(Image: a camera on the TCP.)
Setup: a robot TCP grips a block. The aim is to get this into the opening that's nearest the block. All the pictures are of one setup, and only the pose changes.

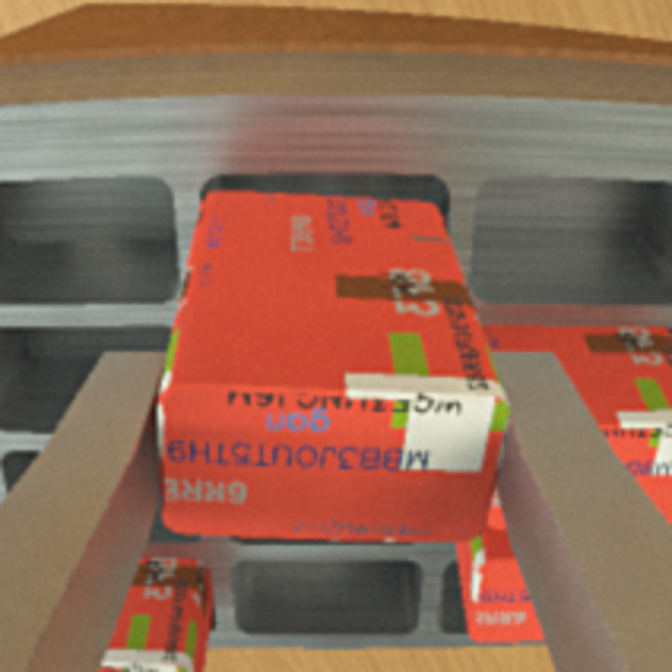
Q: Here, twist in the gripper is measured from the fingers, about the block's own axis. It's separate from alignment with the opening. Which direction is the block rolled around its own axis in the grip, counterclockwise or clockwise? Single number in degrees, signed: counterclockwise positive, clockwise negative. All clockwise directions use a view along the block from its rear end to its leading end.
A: -4
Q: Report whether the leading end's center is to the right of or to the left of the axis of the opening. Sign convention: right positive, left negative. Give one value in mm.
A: -1.3
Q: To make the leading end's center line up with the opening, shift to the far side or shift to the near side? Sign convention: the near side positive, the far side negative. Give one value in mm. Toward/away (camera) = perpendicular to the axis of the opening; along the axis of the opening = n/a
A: +0.6
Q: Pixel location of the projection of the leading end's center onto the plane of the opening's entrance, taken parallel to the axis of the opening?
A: (318, 243)

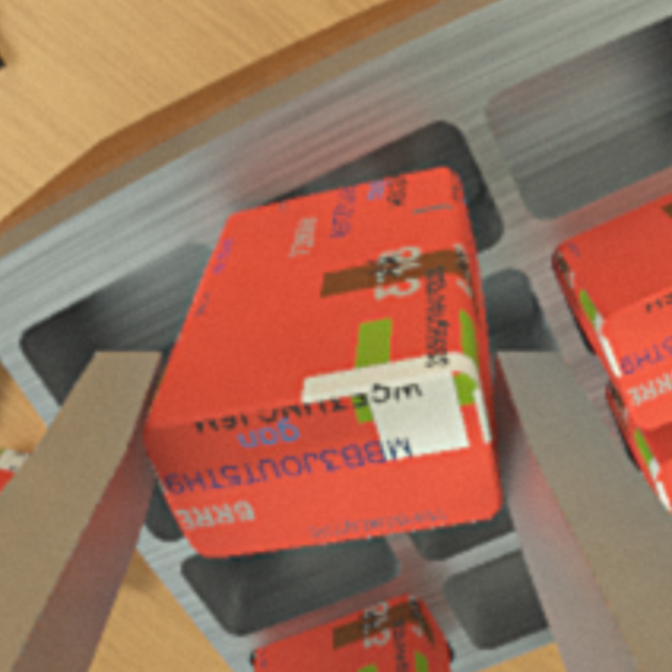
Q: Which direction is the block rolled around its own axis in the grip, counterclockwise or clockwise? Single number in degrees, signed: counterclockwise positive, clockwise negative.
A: +15
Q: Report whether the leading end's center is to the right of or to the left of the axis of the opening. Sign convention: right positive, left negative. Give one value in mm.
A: -3.6
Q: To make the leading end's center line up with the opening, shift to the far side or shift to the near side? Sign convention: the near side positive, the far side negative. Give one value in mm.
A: +1.7
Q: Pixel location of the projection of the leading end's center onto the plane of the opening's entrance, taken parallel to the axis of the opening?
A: (352, 239)

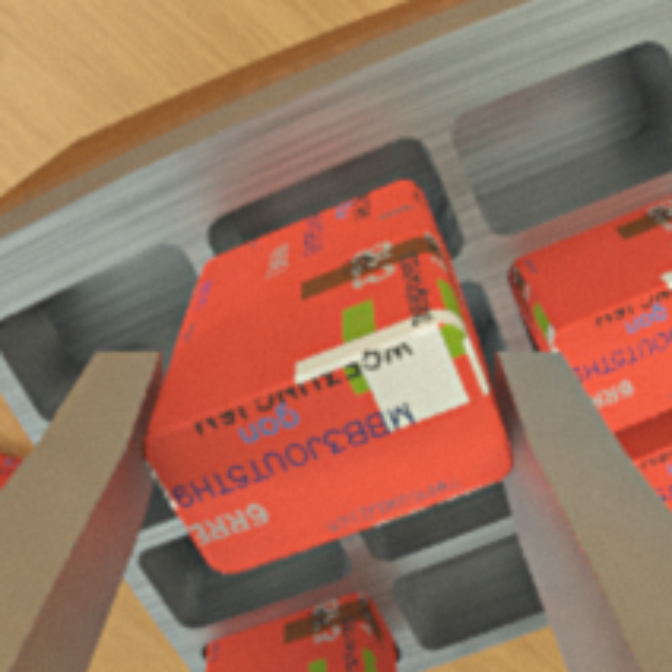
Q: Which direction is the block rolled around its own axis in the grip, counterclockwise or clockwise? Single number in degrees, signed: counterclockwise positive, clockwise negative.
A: +23
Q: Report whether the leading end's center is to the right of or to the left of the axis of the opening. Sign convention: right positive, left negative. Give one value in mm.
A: -1.9
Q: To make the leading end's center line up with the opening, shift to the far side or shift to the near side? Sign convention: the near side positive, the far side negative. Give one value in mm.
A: +3.7
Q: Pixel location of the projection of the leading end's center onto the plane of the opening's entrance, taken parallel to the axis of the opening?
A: (328, 256)

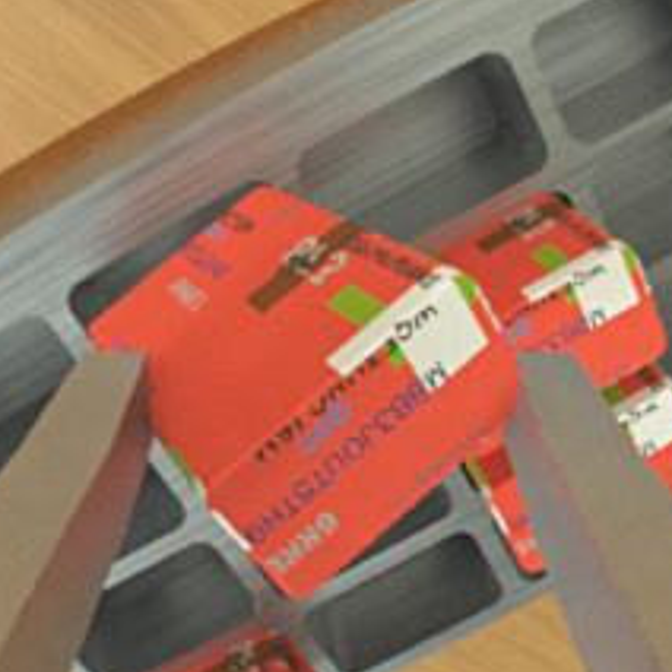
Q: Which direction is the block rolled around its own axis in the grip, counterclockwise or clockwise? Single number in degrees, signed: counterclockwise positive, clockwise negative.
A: +33
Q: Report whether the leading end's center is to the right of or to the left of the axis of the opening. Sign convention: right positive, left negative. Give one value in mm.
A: +2.8
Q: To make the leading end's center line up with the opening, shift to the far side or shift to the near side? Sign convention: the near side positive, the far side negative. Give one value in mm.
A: -1.2
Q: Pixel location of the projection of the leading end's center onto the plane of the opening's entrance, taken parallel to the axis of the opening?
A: (208, 282)

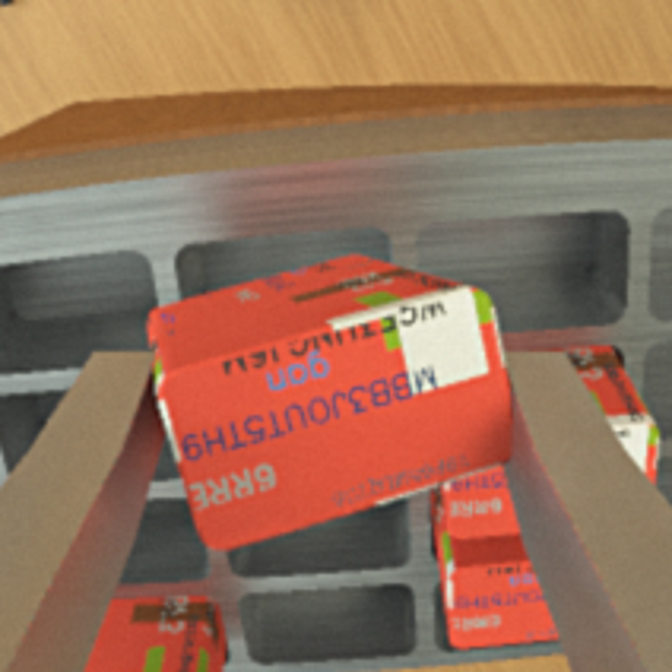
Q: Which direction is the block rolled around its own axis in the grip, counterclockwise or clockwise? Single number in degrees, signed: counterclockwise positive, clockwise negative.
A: +14
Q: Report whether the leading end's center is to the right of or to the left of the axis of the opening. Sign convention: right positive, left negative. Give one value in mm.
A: -2.0
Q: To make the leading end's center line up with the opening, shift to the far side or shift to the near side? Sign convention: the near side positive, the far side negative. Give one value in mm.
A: -1.1
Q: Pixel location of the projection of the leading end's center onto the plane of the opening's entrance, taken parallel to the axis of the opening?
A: (278, 288)
